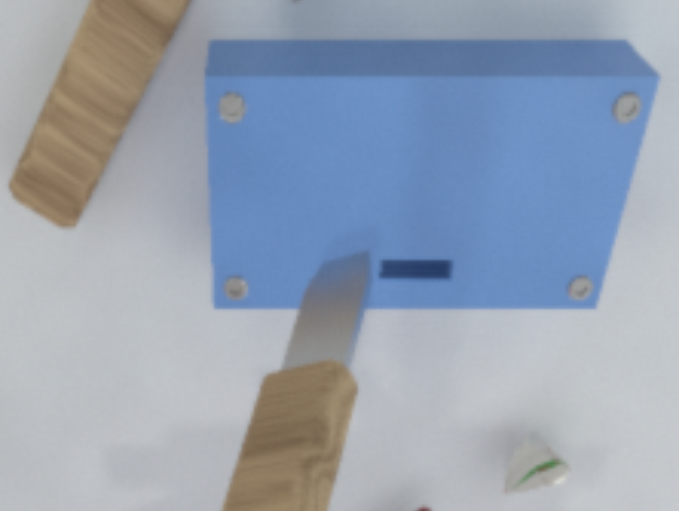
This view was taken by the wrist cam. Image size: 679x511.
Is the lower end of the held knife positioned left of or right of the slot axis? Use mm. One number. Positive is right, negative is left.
-13.9

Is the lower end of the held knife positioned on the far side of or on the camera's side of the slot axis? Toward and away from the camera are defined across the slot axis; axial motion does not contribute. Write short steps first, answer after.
Tip at (346, 258), slot at (415, 270)
Gap along the axis ≈ 30.0 mm
Pushed straight in, it lands at (337, 198)
Its miss has a component of 91.2 px towards the camera
Scale that way ≈ 4.33 px/mm
Offset = 91.2 / 4.33 = 21.1 mm
Answer: camera's side

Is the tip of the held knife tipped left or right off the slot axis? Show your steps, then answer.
Tip at (346, 258)
50 mm back along its center line: (291, 451)
If it were straight, that would be at (365, 394)
The difference has a component of 88.8 px left
At about 5.92 px/mm, that's 88.8 / 5.92 = 15.0 mm
Its back end leans asin(15.0 / 50) = 17° that way, so its tip points right
Answer: right

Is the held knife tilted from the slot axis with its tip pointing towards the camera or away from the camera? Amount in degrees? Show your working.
Tip at (346, 258)
50 mm back along its center line: (291, 451)
If it were straight, that would be at (365, 394)
The difference has a component of 47.9 px away from the camera
At about 5.06 px/mm, that's 47.9 / 5.06 = 9.5 mm
Its back end leans asin(9.5 / 50) = 11° that way, so its tip points towards the camera
Answer: towards, 11°

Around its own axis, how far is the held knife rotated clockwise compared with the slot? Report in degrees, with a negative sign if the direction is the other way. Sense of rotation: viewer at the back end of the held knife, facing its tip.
-27
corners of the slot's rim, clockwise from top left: (381, 261), (452, 261), (449, 279), (379, 279)
